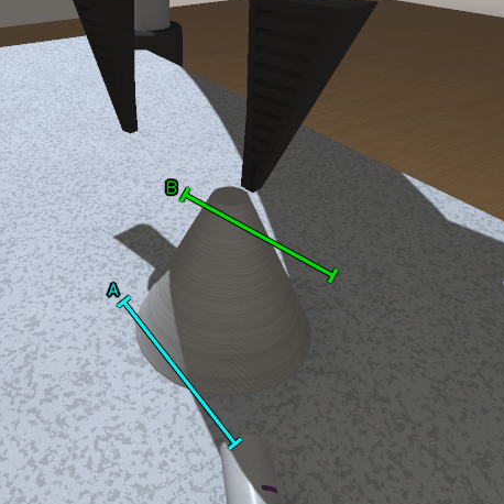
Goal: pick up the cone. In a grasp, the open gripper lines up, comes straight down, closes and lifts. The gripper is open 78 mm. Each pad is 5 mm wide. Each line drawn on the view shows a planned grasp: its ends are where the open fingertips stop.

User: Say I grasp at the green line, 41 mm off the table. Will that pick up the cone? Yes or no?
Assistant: No
